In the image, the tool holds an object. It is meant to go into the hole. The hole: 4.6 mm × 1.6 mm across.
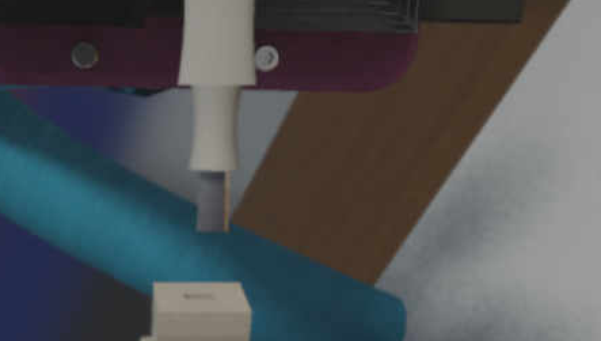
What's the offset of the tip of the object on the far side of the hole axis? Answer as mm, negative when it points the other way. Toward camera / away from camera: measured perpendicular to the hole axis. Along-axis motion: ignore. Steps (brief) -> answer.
Tip at (212, 231), hole at (200, 296)
Gap along the axis ≈ 9.1 mm
Pushed straight in, it lands at (208, 293)
Its miss has a component of 3.0 px farther from the camera
Scale that way ≈ 3.1 px/mm
Offset = 3.0 / 3.1 = 1.0 mm
Answer: 1.0
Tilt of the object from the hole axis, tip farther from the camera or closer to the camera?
Closer
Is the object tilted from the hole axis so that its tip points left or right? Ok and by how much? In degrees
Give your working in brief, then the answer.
Tip at (212, 231)
20 mm back along its center line: (217, 76)
If it were straight, that would be at (221, 78)
The difference has a component of 4.4 px left
At about 8.08 px/mm, that's 4.4 / 8.08 = 0.5 mm
Its tail end leans asin(0.5 / 20) = 1° that way, so its tip points right
Answer: Right, 1°
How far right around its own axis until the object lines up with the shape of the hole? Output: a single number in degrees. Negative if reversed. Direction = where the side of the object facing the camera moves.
15
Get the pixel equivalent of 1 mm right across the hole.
7.5
